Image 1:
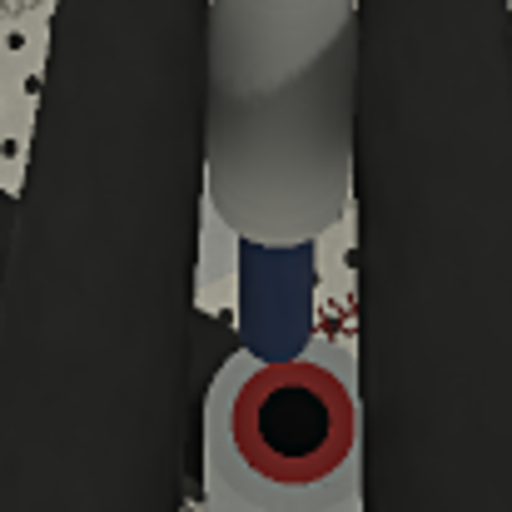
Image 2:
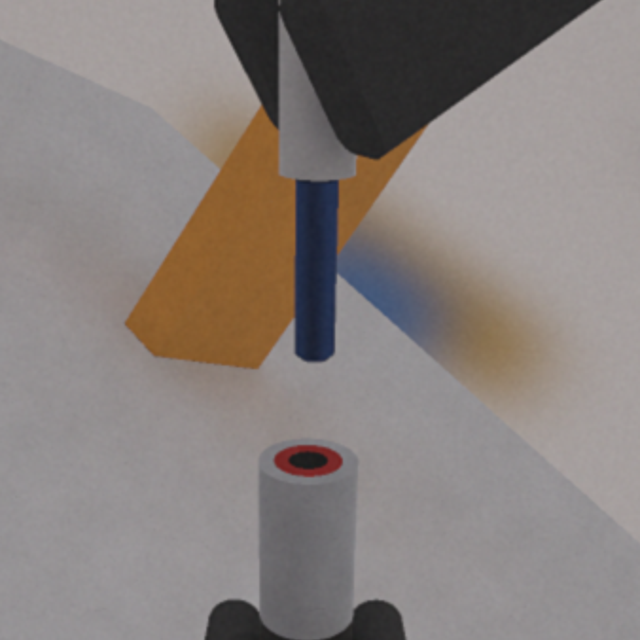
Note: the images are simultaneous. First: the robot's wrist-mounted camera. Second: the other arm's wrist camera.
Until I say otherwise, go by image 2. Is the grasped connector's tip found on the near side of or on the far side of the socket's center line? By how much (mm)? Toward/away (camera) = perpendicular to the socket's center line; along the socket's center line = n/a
1 mm to the near side
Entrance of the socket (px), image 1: [293, 421]
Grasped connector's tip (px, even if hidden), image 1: [275, 332]
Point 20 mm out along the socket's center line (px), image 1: [299, 269]
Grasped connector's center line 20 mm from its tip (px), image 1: [279, 159]
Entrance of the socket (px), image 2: [308, 460]
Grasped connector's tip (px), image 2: [314, 357]
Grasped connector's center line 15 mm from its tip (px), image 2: [316, 206]
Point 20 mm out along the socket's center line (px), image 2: [310, 275]
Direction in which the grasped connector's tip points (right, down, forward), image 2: [0.00, 0.92, 0.40]
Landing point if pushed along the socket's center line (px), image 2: [312, 465]
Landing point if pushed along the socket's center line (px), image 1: [273, 419]
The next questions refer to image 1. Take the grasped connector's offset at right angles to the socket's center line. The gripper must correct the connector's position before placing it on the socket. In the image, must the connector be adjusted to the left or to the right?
To the right
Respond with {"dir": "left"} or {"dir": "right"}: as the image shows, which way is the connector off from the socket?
{"dir": "left"}
